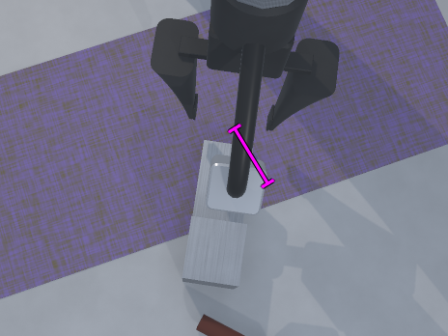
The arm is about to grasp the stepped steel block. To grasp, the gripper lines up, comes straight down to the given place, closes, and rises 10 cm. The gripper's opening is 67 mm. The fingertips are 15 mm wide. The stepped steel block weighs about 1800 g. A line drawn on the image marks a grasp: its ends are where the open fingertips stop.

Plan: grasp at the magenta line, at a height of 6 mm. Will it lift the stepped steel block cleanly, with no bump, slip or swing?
No.
